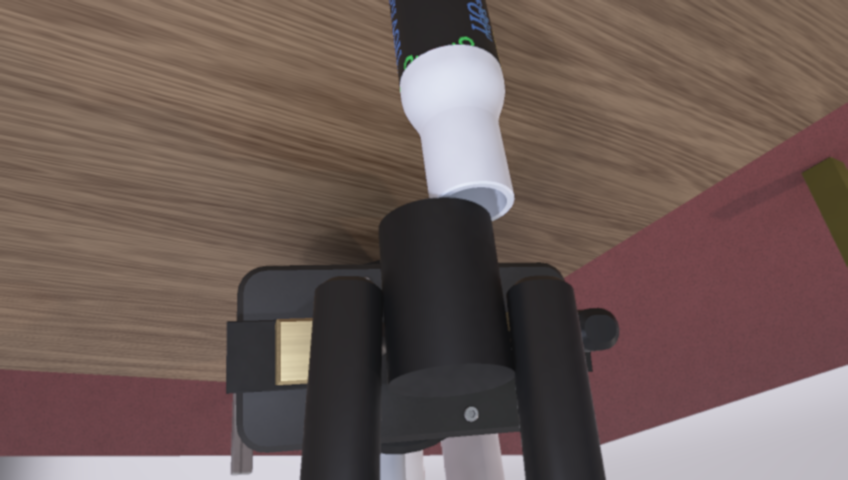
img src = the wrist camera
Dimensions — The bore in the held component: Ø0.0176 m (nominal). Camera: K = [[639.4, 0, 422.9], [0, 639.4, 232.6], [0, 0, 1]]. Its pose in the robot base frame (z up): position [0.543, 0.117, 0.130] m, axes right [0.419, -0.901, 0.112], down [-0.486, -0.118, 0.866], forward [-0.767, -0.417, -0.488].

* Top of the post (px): [472, 206]
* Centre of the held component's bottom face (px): [434, 225]
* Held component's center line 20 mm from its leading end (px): [445, 322]
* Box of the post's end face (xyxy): [431, 182, 514, 227]
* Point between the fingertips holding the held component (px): [444, 284]
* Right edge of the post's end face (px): [514, 199]
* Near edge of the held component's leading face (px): [428, 197]
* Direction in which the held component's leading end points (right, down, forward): [-0.09, -0.89, 0.45]
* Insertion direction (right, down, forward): [-0.11, -0.87, 0.49]

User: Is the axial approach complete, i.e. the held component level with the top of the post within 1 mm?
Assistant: Yes
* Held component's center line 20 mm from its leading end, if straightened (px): [448, 320]

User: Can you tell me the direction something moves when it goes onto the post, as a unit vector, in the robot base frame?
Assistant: [0.00, 0.00, -1.00]

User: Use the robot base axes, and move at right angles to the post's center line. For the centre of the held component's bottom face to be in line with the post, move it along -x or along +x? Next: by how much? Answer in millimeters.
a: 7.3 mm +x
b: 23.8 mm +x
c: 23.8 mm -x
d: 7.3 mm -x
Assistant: a

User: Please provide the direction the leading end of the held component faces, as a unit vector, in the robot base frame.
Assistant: [0.05, -0.01, -1.00]

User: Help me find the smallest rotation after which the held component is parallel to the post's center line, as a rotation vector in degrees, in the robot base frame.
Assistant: [0, 3, 0]

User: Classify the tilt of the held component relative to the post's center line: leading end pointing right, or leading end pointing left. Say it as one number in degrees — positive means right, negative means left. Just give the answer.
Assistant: 1.8

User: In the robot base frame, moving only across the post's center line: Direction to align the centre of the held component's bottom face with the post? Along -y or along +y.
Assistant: -y

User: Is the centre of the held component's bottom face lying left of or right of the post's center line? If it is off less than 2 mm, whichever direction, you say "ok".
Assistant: Left

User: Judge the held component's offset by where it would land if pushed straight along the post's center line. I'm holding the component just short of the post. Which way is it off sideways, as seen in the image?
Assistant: Left.

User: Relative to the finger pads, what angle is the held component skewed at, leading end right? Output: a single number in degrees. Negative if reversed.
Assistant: -3.9

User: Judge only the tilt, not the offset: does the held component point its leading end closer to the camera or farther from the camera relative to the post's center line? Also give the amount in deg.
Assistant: 2.1 degrees closer

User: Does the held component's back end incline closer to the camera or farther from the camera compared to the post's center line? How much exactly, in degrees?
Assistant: 2.1 degrees farther

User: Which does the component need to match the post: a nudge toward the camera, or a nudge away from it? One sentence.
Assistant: It needs a nudge toward the camera.

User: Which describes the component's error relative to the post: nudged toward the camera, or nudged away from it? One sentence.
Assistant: It's nudged away from the camera.
